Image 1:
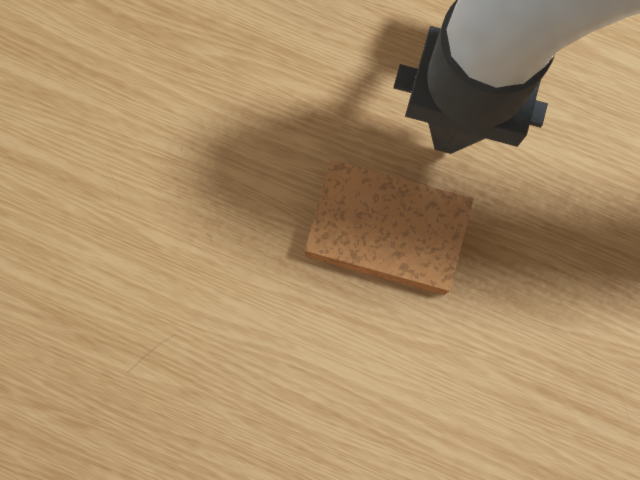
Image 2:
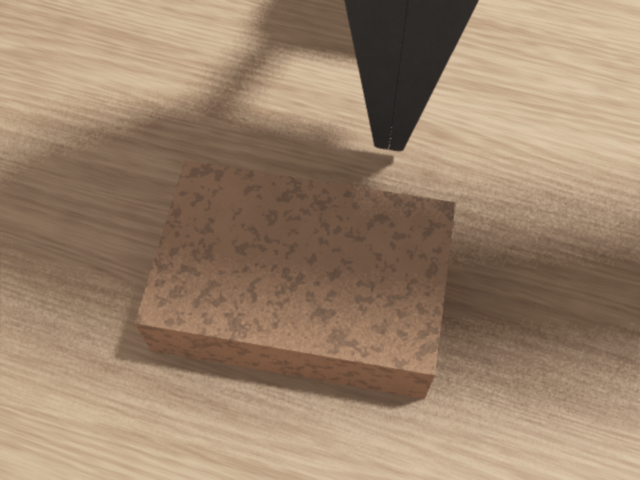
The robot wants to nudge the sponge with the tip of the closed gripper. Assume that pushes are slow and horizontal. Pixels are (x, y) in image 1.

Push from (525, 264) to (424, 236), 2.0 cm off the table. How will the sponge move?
It slides along with almost no turn.
